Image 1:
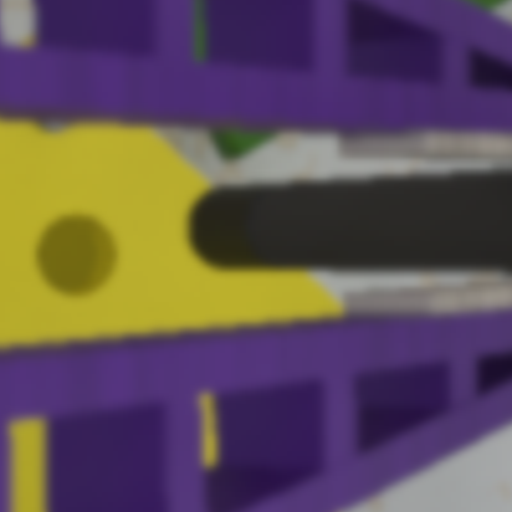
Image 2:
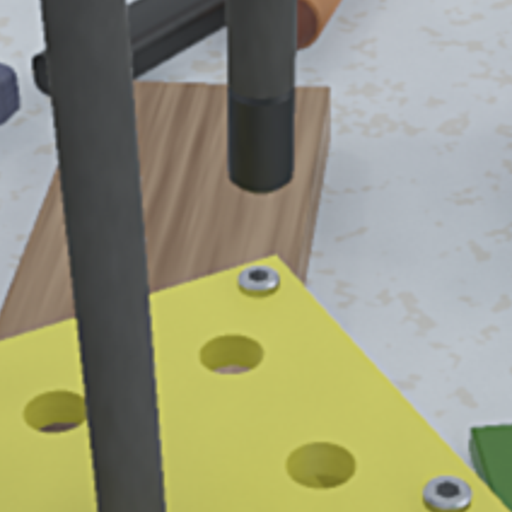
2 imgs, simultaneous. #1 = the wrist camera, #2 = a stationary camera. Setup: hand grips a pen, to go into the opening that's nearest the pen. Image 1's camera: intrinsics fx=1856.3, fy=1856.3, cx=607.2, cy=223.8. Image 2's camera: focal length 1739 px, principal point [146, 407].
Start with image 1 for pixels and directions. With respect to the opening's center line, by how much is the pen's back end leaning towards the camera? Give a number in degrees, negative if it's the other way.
-2

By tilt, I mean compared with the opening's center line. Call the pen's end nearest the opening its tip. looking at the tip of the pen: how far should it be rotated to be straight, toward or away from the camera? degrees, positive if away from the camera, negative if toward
+2°

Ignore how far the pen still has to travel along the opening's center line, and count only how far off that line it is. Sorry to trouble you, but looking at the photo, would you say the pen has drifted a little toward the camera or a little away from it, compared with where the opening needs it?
away

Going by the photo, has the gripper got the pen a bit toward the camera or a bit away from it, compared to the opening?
A bit away from the camera, 4 mm.

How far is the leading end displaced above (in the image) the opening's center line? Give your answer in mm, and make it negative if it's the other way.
2

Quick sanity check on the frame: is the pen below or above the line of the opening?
Above
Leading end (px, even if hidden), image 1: [220, 227]
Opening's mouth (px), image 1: [77, 254]
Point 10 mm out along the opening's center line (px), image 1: [114, 254]
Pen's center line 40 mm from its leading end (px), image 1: [457, 222]
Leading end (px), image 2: [260, 180]
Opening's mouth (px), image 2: [231, 354]
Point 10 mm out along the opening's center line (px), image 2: [228, 293]
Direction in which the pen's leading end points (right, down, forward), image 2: [0.04, 0.76, 0.65]
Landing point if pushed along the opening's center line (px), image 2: [265, 350]
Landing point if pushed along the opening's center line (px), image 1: [111, 231]
